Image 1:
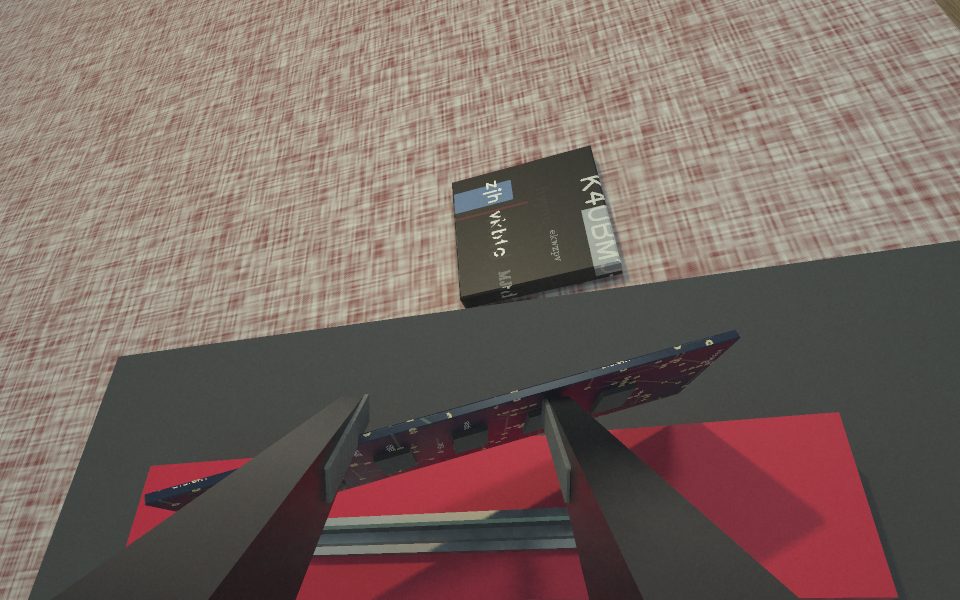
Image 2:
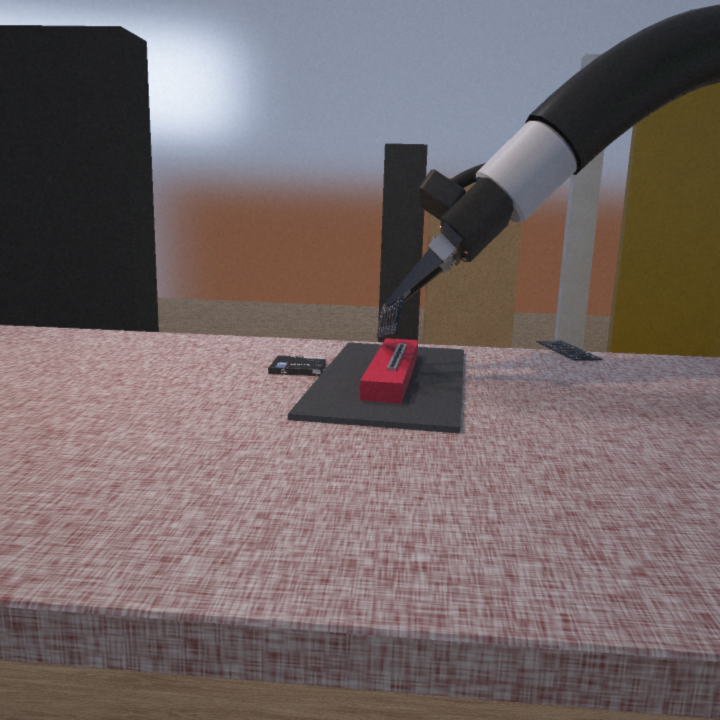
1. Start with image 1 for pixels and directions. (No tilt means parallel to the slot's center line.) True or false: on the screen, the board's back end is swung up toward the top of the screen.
False
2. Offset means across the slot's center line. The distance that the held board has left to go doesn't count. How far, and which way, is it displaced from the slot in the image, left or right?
11 mm right
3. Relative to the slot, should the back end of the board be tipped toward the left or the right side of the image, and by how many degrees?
Toward the left side, 17 degrees
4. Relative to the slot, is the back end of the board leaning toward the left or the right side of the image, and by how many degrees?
Toward the right side, 17 degrees
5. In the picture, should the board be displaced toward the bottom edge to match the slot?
Yes
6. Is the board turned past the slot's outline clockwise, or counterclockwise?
counterclockwise
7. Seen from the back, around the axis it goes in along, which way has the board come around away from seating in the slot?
Counterclockwise
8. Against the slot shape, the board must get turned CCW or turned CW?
CW
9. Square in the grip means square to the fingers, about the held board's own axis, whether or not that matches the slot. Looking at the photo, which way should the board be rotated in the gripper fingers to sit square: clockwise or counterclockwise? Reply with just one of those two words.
clockwise
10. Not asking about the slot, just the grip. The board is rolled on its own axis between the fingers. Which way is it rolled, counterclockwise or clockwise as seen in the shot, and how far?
Counterclockwise, 16°
